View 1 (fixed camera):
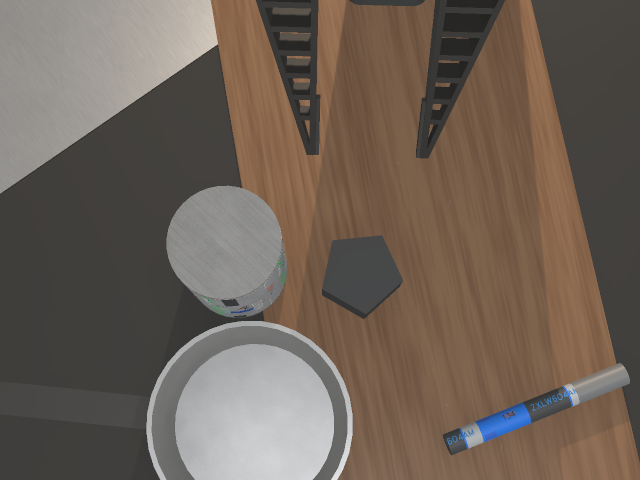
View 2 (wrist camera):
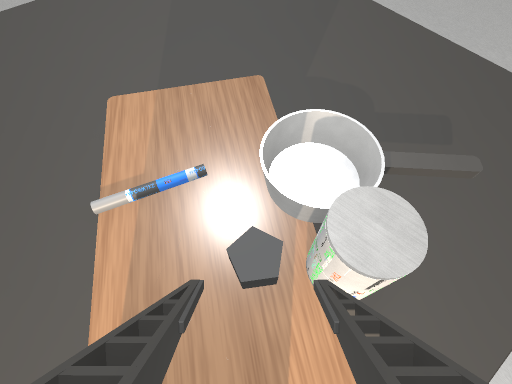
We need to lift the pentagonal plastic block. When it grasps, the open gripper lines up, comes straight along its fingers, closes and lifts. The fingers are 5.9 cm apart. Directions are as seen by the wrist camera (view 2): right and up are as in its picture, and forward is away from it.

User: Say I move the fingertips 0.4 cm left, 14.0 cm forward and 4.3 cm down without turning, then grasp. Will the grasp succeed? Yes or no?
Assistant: Yes
